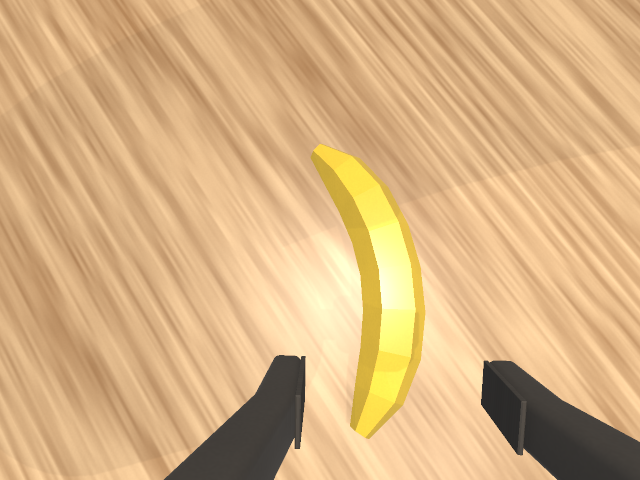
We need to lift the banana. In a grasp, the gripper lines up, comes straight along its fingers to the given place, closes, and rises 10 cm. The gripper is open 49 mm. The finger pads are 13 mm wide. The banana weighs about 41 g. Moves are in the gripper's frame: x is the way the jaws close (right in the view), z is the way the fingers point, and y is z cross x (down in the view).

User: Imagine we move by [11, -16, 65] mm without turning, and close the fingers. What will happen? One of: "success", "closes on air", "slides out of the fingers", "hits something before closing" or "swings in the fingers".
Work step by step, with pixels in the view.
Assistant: Open fingertips: [338, 276] and [454, 278]
Their height above the table: 12 mm
Way in: clear.
The fingers overlap it by 14 mm from their tips.
Width at the pads: 25 mm
Once gripped, the pads press on it about 10° from head-on.
Weight: about 41 g
Center of mass: [377, 273]
The pads can hold that.
Answer: success

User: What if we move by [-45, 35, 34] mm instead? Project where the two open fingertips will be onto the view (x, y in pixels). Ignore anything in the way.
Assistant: [186, 427] and [319, 431]

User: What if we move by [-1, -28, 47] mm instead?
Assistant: [310, 253] and [440, 256]
